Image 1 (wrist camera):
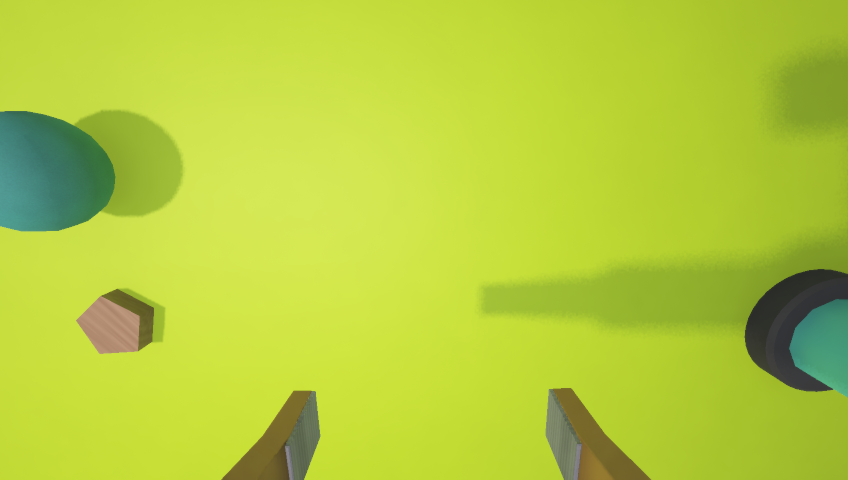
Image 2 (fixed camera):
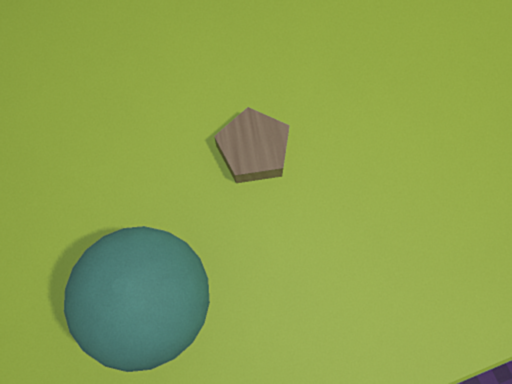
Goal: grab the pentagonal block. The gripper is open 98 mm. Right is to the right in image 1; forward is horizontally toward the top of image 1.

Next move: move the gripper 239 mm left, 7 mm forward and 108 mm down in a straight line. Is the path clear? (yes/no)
yes
